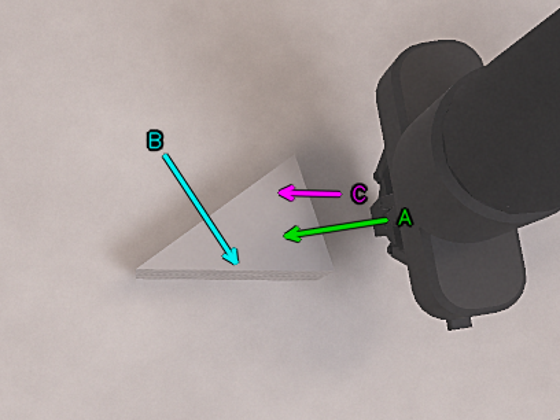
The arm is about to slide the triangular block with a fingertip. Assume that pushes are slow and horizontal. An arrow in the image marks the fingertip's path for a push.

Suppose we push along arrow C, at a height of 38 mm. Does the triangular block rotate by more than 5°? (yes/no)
yes
